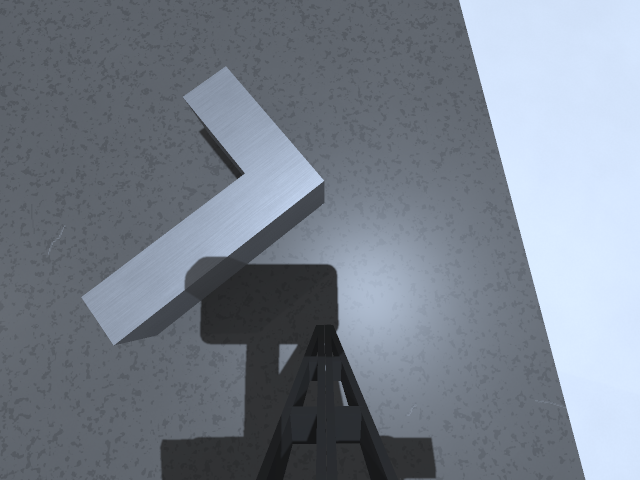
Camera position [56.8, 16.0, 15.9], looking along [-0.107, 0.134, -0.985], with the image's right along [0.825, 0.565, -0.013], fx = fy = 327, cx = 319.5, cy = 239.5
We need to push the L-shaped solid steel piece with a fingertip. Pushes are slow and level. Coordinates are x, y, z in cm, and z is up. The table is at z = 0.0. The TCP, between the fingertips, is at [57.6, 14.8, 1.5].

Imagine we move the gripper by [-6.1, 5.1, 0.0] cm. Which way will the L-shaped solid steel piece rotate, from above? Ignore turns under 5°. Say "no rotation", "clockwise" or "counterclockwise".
counterclockwise

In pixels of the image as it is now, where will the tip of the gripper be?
[278, 162]

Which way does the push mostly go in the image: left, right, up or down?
up
